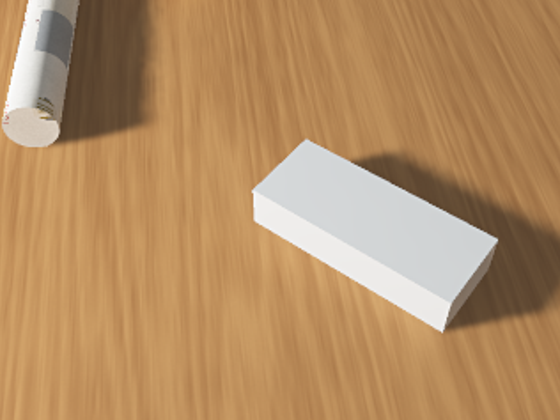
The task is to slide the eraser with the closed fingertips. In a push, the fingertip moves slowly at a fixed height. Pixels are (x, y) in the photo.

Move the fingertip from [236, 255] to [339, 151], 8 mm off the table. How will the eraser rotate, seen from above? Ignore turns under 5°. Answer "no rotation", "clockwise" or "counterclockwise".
clockwise
